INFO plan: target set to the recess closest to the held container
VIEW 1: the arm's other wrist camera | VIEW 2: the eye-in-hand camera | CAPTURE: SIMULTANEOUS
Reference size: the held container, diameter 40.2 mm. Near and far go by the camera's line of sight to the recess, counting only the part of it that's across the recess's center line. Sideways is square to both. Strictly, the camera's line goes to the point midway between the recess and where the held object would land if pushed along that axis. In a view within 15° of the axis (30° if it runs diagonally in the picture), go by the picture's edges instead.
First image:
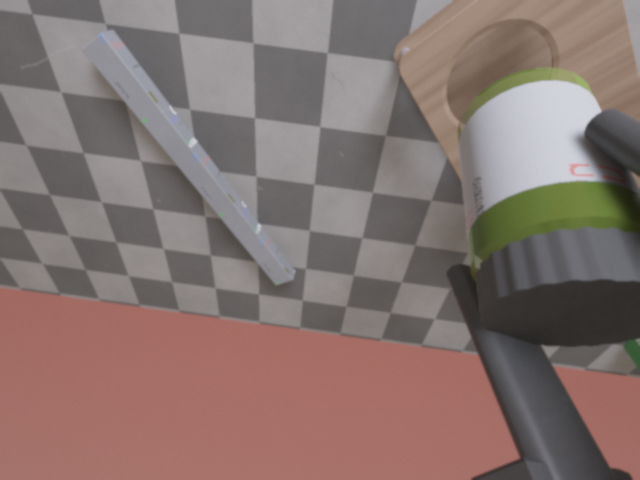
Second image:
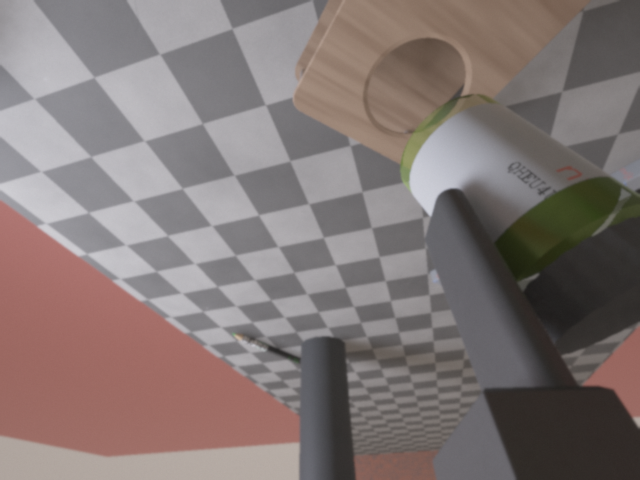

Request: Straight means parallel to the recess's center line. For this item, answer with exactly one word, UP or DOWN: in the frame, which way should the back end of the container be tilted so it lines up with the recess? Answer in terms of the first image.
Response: UP
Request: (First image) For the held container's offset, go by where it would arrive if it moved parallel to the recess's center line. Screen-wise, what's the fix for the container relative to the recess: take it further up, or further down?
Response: Take it further up on the screen.
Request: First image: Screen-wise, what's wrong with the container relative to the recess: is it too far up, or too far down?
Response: It's too far down on the screen.
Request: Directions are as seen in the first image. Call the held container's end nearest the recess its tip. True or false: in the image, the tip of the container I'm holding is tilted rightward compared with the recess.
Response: True
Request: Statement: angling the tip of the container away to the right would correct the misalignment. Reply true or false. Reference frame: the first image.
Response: false
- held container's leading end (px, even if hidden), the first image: (519, 121)
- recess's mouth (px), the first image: (498, 82)
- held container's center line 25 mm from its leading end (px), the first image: (532, 172)
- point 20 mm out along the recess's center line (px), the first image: (514, 96)
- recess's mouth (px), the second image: (416, 91)
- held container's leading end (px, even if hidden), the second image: (448, 146)
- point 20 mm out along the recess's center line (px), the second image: (426, 115)
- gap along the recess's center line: 38.3 mm
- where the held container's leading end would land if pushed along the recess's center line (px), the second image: (425, 96)
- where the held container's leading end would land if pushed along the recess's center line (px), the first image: (487, 90)
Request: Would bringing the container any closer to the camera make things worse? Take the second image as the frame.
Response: No
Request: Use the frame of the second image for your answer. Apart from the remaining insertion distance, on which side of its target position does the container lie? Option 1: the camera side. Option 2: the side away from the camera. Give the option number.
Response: 2
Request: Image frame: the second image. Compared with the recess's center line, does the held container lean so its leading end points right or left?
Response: left
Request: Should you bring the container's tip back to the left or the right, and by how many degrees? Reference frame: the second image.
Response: The right, 16°
